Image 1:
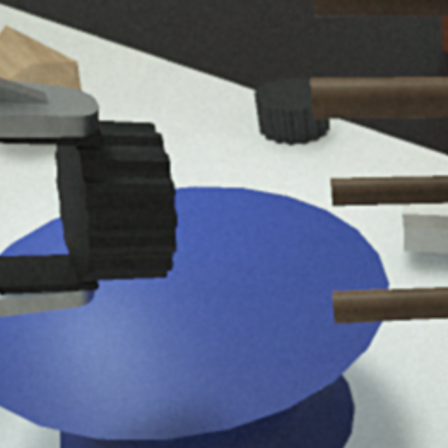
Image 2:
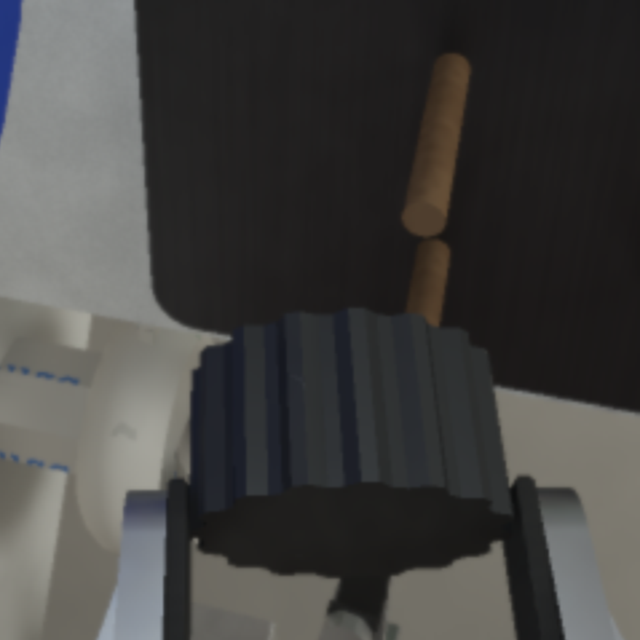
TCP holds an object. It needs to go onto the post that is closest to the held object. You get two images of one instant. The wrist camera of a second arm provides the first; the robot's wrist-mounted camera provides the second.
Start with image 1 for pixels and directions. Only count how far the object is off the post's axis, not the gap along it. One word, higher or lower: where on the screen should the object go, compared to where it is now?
higher

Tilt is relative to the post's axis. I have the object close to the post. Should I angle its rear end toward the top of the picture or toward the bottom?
Bottom

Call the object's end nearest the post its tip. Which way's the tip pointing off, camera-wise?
Away from the camera.

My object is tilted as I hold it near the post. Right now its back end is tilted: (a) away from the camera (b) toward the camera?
b

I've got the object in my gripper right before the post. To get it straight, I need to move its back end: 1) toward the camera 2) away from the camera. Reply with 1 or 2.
2

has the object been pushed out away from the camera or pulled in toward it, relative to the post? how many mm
pushed out away from the camera, 8.0 mm
